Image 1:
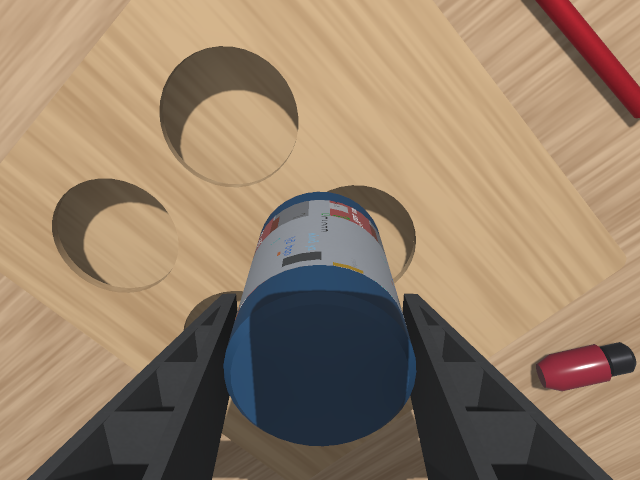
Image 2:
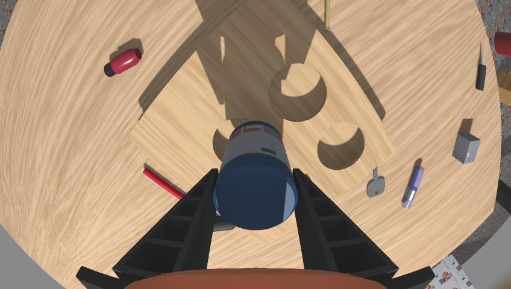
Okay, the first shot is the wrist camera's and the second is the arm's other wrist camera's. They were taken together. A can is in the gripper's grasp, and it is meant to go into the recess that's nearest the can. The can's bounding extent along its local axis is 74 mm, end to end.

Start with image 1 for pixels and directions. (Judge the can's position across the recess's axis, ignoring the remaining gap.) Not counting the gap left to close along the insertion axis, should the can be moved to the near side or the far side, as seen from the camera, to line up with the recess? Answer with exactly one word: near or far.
far

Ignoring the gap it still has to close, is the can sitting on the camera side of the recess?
Yes

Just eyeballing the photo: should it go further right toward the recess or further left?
It should go further right.

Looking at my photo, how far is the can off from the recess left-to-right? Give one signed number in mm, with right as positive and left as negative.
-13.0 mm

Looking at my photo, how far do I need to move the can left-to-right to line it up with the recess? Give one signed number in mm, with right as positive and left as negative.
+13.0 mm
